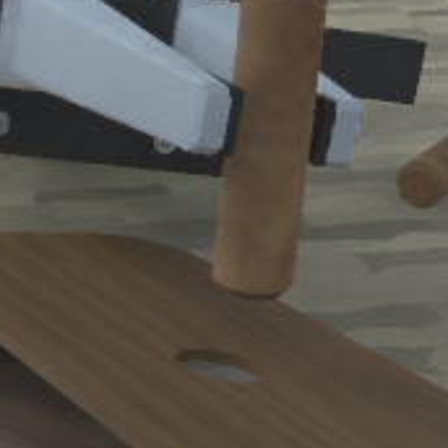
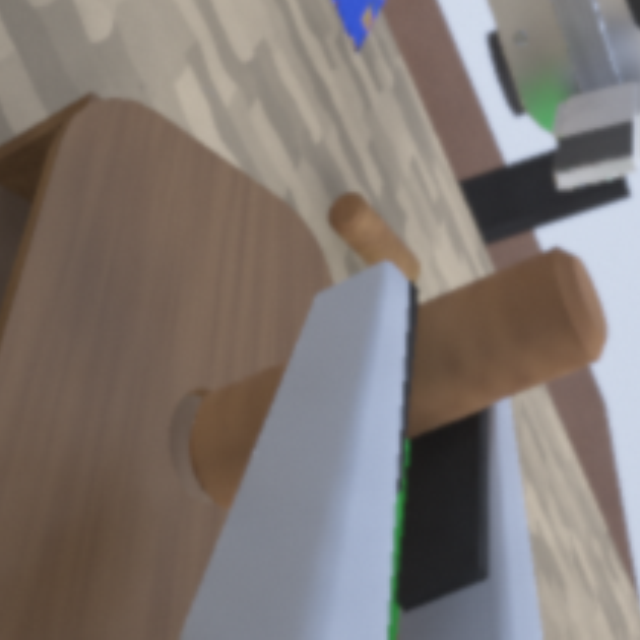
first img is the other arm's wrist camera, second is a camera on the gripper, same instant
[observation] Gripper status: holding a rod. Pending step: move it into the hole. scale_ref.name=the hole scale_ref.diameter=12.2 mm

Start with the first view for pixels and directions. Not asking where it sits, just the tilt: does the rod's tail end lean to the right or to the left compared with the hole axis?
left
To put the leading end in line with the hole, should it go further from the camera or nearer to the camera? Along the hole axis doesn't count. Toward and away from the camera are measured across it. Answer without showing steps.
nearer
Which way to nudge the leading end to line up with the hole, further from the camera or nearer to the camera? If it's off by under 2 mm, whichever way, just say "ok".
nearer
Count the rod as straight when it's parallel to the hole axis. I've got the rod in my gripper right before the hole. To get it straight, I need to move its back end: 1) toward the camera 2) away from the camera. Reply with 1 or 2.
2
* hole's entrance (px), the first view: [220, 364]
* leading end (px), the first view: [251, 289]
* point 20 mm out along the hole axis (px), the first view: [247, 222]
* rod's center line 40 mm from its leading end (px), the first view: [283, 5]
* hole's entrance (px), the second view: [206, 443]
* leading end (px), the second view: [213, 452]
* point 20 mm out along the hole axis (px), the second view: [344, 378]
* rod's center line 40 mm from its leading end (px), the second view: [554, 311]
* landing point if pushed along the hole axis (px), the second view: [150, 481]
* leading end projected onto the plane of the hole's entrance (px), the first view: [240, 347]
